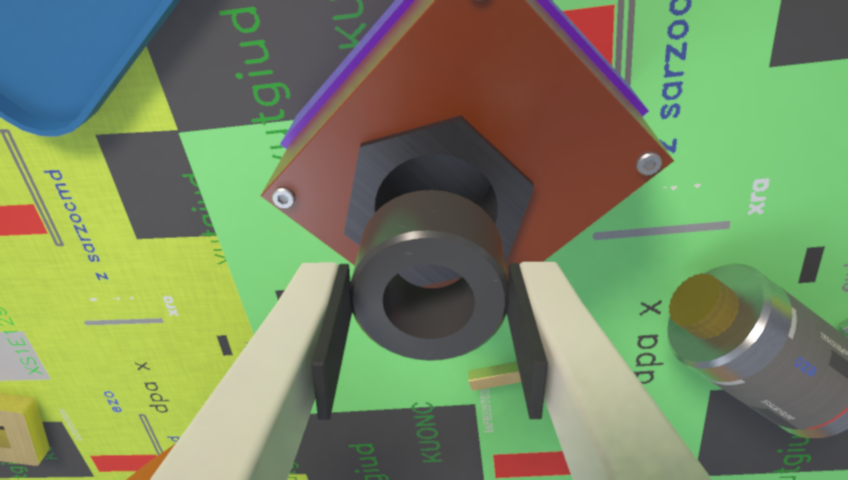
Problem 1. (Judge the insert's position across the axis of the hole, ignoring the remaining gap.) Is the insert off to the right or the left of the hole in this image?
The left
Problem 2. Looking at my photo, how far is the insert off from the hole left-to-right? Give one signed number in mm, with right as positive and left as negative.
-0.7 mm
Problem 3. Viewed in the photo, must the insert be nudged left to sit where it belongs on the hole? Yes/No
No
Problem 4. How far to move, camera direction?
2.9 mm away from the camera.
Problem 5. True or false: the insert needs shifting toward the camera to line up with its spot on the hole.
False
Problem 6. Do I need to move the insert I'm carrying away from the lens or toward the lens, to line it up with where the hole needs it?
I need to move it away from the lens.
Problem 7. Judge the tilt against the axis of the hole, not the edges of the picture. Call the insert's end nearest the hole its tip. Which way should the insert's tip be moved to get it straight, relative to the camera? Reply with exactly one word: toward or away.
toward
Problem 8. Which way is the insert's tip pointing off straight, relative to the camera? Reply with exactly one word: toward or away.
away
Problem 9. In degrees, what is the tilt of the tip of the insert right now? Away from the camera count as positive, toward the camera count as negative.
+2°
